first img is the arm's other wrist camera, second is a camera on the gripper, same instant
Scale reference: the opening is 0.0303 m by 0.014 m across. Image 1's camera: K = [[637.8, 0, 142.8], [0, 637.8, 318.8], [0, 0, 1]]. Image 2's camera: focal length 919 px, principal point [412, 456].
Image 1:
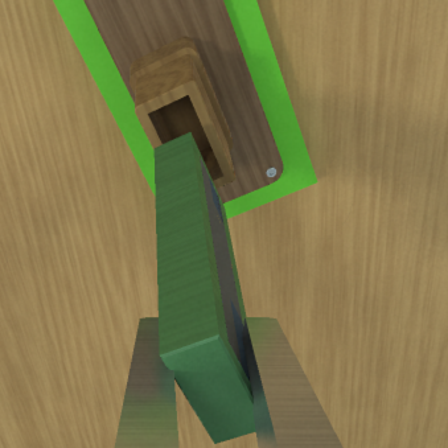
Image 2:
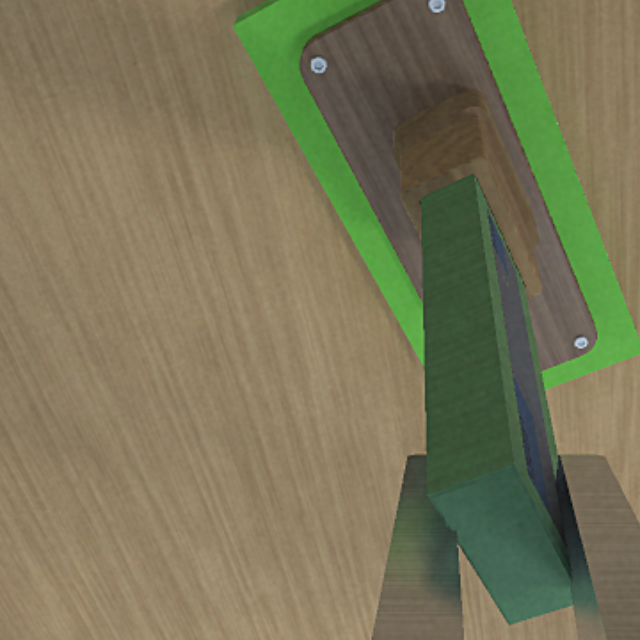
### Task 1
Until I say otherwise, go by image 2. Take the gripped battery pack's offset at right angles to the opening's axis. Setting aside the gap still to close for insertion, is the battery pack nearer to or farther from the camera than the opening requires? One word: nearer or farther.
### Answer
nearer

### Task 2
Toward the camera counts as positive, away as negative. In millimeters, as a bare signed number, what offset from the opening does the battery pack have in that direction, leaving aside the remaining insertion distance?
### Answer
6.2

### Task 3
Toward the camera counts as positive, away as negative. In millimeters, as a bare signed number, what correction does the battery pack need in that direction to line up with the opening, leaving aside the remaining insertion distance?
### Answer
-6.2

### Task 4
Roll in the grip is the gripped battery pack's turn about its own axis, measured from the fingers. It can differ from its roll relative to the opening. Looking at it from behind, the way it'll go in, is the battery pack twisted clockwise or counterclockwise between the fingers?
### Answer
counterclockwise

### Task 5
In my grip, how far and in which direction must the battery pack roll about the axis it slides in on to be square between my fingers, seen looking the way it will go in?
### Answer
25.6° clockwise
